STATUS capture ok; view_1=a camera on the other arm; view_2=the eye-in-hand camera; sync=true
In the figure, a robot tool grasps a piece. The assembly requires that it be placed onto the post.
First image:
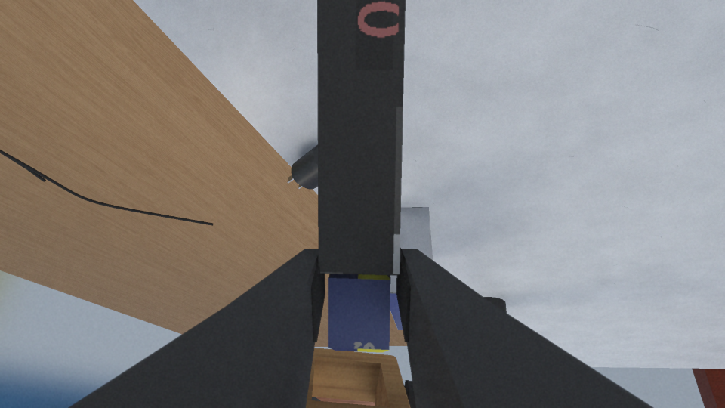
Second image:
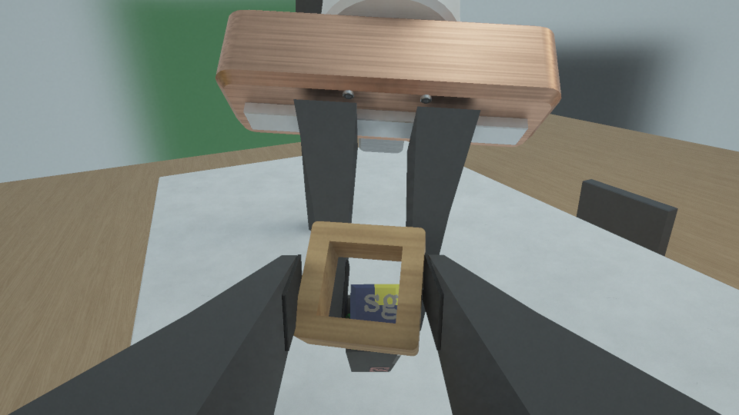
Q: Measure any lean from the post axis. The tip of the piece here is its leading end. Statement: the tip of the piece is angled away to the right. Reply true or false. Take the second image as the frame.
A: true
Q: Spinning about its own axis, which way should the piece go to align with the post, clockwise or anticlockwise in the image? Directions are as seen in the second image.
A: It should go anticlockwise.
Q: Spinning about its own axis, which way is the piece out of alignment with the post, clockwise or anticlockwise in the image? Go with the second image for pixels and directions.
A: It's out clockwise.
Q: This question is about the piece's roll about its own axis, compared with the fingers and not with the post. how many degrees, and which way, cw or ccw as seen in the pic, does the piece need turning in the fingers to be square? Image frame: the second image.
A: 8° ccw
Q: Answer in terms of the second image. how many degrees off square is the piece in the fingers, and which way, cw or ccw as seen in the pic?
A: 8° cw
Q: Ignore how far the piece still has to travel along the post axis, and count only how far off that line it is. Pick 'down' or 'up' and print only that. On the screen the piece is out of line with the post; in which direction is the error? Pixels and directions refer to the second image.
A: up
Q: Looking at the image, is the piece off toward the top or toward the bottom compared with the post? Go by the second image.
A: It's off toward the top of the image.
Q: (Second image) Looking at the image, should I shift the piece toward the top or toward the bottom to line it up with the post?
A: Shift it toward the bottom of the image.
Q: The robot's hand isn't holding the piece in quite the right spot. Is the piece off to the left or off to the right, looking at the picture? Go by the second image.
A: It's off to the left.
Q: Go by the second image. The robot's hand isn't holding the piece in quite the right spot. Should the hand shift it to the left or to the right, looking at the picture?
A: It should shift it to the right.
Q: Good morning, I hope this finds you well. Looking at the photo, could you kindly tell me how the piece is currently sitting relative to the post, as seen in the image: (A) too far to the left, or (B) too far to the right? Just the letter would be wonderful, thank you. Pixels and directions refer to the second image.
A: A
